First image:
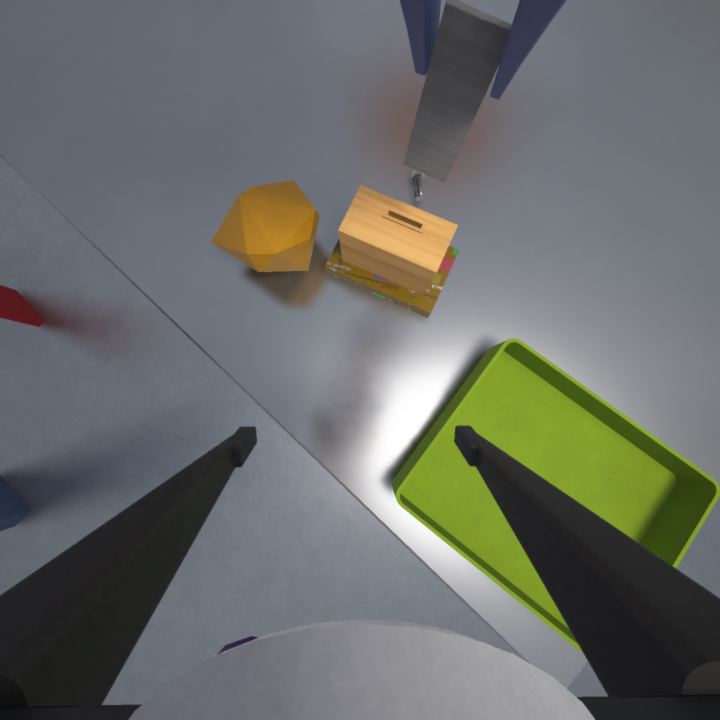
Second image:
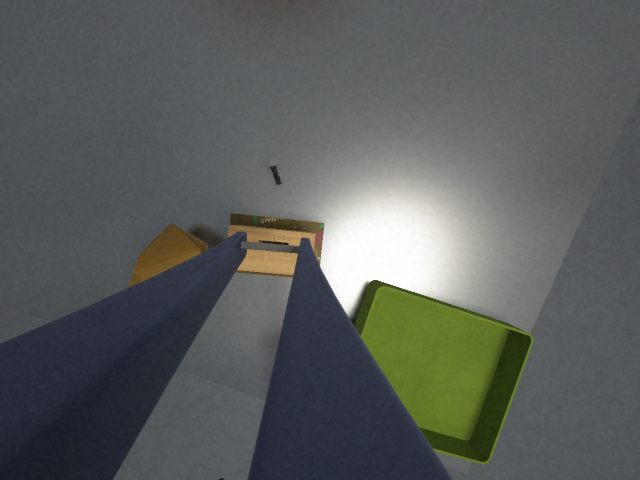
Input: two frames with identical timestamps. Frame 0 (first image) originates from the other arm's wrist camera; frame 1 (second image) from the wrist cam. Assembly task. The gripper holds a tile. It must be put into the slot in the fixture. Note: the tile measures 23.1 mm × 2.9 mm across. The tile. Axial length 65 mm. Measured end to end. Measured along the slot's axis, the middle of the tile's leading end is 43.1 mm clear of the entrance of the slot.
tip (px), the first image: (424, 171)
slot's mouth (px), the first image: (404, 219)
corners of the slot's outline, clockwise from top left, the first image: (389, 209), (422, 223), (420, 228), (386, 214)
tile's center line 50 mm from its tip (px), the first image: (462, 67)
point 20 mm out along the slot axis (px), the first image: (409, 199)
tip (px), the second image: (274, 246)
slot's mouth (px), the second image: (273, 243)
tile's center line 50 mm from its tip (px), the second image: (271, 247)
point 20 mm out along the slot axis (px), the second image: (270, 245)
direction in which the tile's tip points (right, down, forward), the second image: [-0.14, 0.02, 0.99]
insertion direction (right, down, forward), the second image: [-0.07, -0.05, 1.00]
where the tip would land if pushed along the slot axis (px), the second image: (279, 242)
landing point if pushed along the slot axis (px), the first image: (412, 219)
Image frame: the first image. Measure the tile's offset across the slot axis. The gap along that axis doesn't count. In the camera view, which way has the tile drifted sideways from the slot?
To the right
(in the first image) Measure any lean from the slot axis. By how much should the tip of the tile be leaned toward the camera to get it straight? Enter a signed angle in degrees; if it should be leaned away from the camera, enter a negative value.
-3°
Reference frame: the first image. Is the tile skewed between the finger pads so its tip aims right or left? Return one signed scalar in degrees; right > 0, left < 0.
-6
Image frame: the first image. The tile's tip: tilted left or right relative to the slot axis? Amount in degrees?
left, 4°
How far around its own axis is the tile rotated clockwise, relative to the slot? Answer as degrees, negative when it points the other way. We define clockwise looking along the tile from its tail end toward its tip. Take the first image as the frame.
0
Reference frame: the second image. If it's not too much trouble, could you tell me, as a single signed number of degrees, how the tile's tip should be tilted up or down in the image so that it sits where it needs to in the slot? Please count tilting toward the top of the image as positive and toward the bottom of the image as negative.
+4°
